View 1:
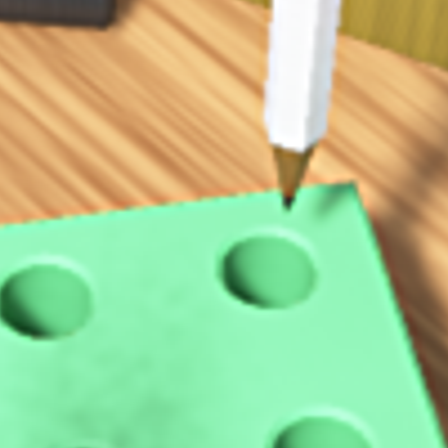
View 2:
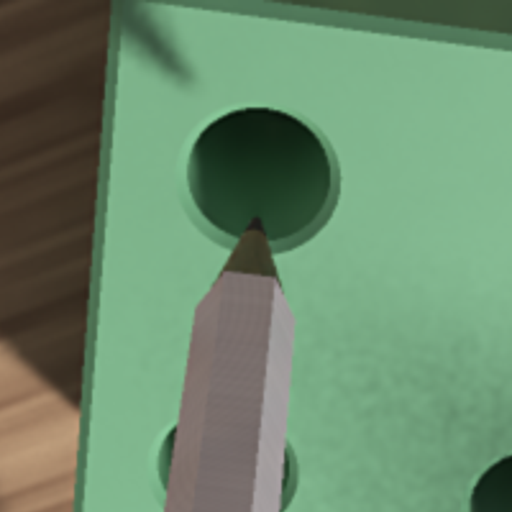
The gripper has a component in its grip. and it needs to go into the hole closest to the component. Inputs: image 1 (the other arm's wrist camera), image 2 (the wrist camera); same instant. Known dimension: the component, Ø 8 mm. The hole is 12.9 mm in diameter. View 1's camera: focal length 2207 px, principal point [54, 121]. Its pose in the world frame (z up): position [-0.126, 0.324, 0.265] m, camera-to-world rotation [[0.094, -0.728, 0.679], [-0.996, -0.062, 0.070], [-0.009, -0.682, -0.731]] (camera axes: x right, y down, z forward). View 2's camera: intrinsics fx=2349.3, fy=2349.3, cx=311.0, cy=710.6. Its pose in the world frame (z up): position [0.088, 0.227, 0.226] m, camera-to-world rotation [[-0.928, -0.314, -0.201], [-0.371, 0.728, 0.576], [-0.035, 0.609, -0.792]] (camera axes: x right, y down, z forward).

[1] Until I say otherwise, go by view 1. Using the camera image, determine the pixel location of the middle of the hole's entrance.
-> [268, 266]
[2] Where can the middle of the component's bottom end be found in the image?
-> [287, 210]
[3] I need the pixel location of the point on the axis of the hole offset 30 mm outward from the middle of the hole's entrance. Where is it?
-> [283, 115]
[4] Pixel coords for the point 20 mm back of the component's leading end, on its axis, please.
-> [296, 106]
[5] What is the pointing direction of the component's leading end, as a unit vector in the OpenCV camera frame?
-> [0.02, 0.68, 0.73]
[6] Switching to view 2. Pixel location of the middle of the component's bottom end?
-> [256, 220]
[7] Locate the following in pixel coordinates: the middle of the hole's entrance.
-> [258, 180]
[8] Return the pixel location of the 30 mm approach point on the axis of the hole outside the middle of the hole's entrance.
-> [238, 343]
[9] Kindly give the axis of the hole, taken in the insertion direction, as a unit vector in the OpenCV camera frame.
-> [0.03, -0.61, 0.79]
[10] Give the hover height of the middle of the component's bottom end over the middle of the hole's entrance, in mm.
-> 12 mm
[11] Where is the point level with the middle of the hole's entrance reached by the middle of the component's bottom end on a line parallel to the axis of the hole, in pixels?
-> [263, 162]
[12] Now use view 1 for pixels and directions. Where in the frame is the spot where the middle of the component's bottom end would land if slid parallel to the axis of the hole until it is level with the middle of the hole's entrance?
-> [281, 266]
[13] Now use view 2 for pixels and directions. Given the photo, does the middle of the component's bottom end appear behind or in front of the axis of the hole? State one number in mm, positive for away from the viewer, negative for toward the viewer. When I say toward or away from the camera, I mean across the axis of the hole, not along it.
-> -2
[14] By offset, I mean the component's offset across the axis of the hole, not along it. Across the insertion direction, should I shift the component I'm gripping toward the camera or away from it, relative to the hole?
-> I should shift it away from the camera.
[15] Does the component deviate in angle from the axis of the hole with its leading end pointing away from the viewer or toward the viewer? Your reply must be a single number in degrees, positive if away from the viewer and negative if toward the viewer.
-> -0.5
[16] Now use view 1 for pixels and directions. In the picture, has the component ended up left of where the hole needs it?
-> No
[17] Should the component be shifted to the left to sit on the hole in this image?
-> Yes
